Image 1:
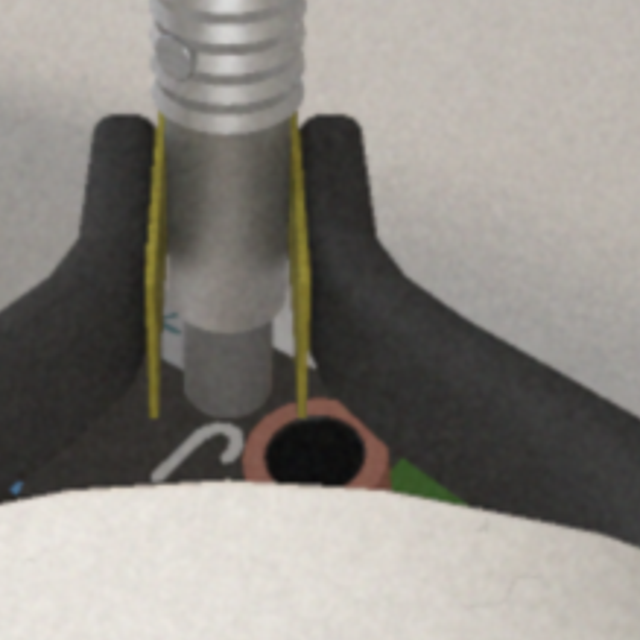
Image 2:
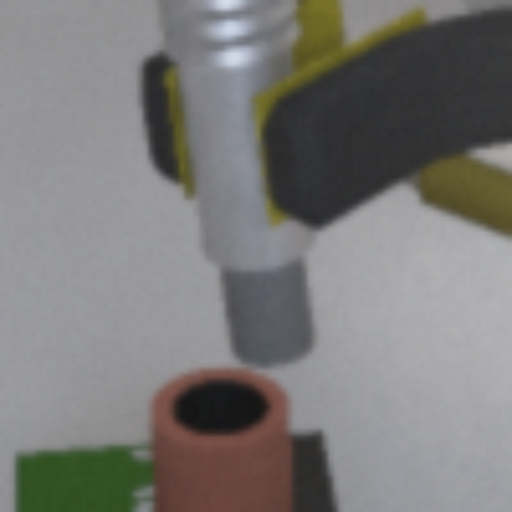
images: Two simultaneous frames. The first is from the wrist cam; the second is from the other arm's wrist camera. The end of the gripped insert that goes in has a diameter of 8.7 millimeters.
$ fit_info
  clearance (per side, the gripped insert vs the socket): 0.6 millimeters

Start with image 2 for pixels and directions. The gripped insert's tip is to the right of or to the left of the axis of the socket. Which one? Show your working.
Bottom at (273, 346), socket at (220, 406)
Gap along the axis ≈ 10.7 mm
Pushed straight in, it lands at (275, 433)
Its miss has a component of 54.4 px to the right
Scale that way ≈ 9.51 px/mm
Offset = 54.4 / 9.51 = 5.7 mm
Answer: right

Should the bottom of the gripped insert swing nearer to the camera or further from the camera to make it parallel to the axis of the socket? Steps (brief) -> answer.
If it were straight, the gripped insert would be seen about 56° from end-on
It's seen about 61° from end-on
Its rear end leans 61 - 56 = 5° further from the camera, so its bottom points nearer to the camera
Answer: further

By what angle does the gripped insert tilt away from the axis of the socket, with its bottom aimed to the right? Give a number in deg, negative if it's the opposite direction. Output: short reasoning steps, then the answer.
Bottom at (273, 346)
30 mm back along its center line: (236, 82)
If it were straight, that would be at (268, 89)
The difference has a component of 31.5 px to the left
At about 10.16 px/mm, that's 31.5 / 10.16 = 3.1 mm
Its rear end leans asin(3.1 / 30) = 6° that way, so its bottom points to the right
Answer: +6

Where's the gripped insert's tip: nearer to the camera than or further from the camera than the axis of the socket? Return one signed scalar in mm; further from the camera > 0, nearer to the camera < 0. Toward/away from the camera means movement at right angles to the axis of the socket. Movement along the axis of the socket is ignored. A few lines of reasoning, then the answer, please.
Image 2: bottom at (273, 346), socket at (220, 406)
Image 1: bottom at (227, 386), socket at (314, 454)
Let g be the gap along the axis, d the offset away from image 2's camera, and s the offset to the right in image 2
s ≈ 5.7 mm
In image 2 it looks 5.9 mm out along the axis: 0.82 g + 0.57 d - 0.01 s = 5.9
In image 1 it looks 7.3 mm out along the axis: 0.68 g - 0.55 d - 0.49 s = 7.3
Solving: g = 10.8 mm, d = -5.0 mm
Answer: -5.0
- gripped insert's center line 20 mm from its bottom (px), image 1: (227, 223)
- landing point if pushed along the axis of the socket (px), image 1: (240, 464)

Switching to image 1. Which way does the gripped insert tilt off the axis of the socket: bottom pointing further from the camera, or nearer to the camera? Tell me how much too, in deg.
1° nearer

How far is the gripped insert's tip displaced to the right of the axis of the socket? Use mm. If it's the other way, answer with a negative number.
-7.6

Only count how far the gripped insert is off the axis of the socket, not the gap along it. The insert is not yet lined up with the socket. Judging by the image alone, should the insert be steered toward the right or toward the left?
Toward the right
